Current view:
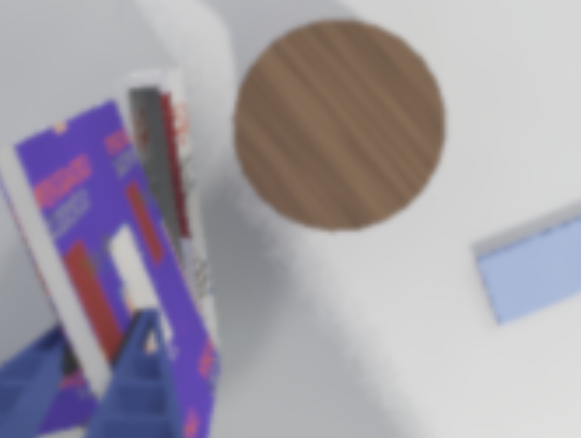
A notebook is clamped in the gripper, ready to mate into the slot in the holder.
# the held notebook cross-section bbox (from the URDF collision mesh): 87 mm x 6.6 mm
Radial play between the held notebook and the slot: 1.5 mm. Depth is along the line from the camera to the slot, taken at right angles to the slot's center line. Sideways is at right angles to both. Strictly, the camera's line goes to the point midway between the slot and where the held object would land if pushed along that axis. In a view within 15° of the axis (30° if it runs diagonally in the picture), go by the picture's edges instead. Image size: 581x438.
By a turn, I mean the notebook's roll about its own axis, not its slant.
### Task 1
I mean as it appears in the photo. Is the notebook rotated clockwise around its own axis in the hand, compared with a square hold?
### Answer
No
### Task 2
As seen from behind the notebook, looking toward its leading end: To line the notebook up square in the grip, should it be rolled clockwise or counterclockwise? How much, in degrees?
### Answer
Clockwise, 18.8 degrees
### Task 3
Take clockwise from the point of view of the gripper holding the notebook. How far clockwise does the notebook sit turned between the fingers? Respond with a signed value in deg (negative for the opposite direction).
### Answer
-18.8
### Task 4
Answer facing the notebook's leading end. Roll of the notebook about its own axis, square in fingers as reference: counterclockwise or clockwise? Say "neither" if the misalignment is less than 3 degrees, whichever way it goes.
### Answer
Clockwise
